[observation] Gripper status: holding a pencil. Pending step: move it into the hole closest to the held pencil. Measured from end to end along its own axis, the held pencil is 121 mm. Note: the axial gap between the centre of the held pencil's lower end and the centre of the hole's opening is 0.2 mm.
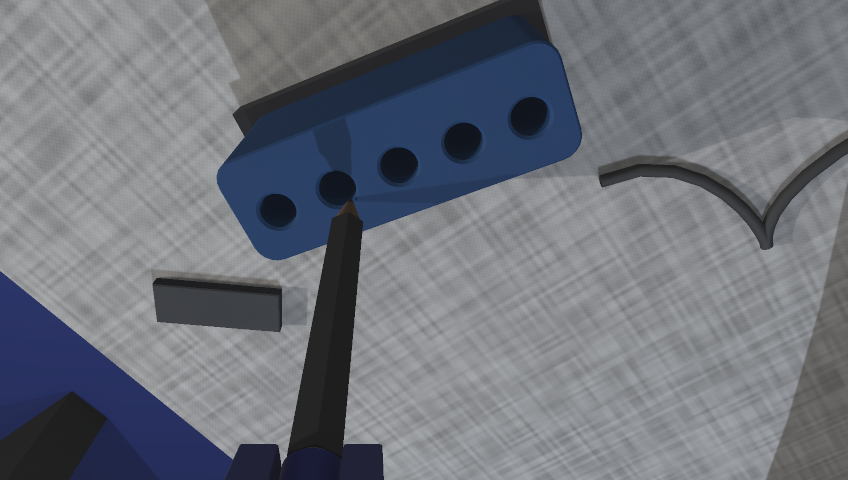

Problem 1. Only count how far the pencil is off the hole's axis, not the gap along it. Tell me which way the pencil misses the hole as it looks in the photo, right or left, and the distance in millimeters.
Right, 5.2 millimeters
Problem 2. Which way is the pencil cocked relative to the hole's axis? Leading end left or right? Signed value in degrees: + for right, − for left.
-3
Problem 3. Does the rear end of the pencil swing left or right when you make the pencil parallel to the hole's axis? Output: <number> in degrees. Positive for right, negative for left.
-3
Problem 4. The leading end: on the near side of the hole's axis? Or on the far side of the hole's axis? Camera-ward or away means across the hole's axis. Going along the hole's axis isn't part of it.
far side
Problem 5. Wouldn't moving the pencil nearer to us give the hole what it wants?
Yes
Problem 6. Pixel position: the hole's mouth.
(337, 189)
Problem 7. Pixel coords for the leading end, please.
(350, 199)
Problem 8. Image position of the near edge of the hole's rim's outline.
(341, 172)
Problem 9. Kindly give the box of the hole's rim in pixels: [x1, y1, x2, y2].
[318, 172, 355, 206]
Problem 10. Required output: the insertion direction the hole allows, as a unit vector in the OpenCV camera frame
[0.00, -0.47, 0.88]
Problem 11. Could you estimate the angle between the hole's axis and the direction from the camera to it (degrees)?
25°
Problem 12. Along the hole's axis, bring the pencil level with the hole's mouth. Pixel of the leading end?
(350, 199)
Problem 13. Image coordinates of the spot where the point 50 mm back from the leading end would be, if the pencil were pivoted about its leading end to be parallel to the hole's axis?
(330, 279)
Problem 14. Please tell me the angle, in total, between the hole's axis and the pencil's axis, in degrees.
3°
